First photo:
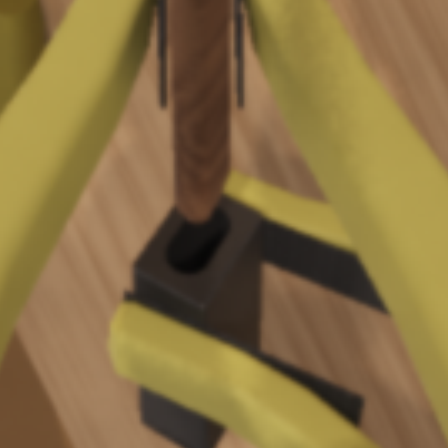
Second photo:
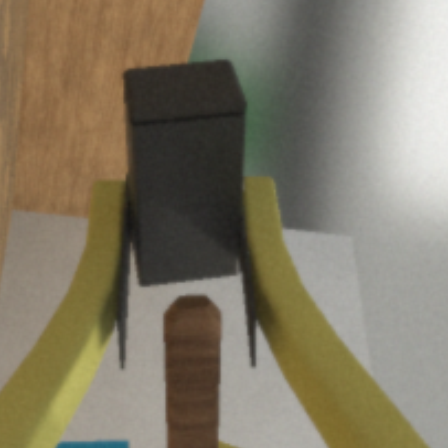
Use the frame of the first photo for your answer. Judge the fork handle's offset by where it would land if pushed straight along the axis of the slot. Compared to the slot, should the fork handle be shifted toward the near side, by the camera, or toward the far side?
Toward the far side, 1.9 mm.
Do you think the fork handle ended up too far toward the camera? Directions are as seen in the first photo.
Yes
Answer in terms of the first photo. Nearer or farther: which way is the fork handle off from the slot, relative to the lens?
Nearer
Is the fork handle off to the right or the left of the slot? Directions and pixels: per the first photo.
It's off to the right.
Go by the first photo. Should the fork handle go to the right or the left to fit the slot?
It should go to the left.
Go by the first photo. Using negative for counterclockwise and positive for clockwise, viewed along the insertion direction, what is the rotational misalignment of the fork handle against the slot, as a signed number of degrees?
-4.3°
